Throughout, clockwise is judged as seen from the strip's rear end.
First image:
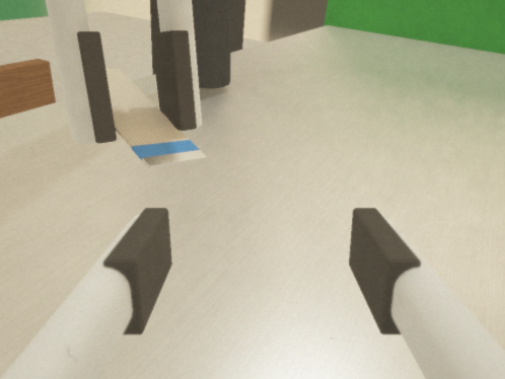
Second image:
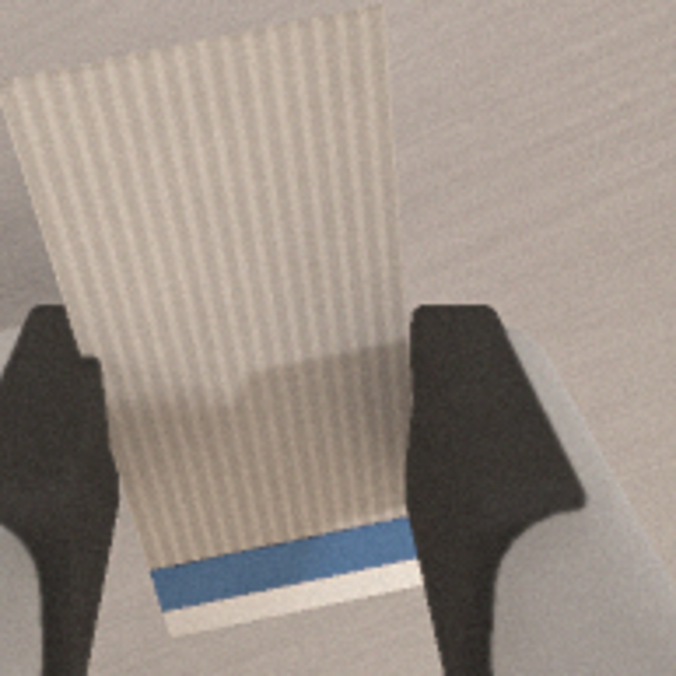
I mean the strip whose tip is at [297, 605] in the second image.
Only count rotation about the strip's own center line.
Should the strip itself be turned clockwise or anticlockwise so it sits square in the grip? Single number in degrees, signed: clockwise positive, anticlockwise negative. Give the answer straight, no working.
9
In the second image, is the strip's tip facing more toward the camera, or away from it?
away
